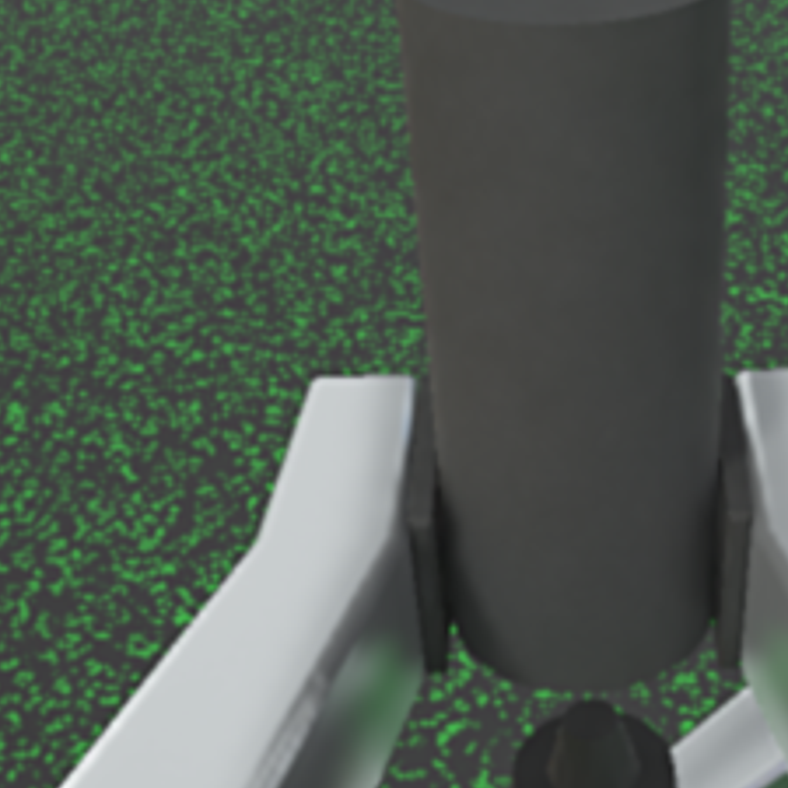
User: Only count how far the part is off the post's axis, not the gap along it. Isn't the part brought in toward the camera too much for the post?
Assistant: No
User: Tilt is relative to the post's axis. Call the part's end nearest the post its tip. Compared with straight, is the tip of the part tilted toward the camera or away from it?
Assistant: The tip is tilted 3° toward the camera.
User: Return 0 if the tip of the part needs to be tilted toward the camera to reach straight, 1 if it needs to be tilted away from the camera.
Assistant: 1
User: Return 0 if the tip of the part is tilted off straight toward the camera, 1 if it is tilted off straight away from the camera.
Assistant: 0
